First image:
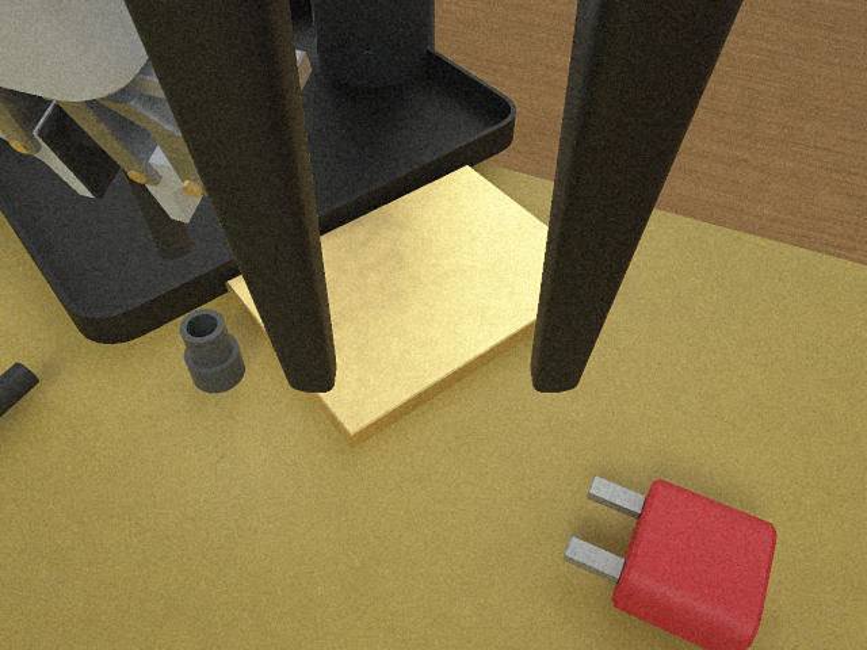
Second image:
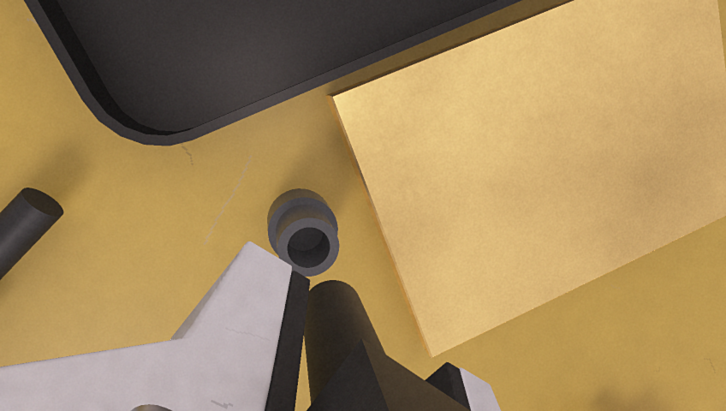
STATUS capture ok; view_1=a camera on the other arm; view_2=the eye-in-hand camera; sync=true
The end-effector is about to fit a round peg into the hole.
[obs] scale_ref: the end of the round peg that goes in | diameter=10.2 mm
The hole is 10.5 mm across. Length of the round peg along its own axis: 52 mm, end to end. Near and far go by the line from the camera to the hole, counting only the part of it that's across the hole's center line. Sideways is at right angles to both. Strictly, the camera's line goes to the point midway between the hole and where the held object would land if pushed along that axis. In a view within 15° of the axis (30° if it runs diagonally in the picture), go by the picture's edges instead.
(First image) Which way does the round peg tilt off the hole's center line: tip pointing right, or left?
right

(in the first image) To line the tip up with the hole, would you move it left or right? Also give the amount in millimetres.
left, 0.4 mm

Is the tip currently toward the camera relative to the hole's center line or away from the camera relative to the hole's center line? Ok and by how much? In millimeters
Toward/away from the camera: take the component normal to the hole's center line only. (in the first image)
away, 0.8 mm

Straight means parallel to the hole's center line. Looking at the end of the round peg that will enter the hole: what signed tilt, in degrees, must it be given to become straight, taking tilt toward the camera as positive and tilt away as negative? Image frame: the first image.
-5°

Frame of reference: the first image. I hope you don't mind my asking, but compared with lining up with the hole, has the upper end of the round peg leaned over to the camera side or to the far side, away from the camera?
Far side
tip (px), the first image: (175, 248)
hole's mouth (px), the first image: (202, 325)
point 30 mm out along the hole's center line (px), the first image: (179, 262)
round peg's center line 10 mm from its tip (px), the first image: (165, 222)
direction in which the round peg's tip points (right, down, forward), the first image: [0.06, 0.70, 0.72]
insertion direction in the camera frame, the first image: [-0.01, 0.65, 0.76]
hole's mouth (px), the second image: (308, 247)
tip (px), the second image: (331, 308)
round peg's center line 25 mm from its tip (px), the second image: (353, 388)
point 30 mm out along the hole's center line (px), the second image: (325, 300)
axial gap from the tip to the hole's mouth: 35.3 mm
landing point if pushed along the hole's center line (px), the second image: (309, 244)
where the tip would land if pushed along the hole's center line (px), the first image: (202, 323)

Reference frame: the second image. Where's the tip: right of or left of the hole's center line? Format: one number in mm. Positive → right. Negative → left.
0.5
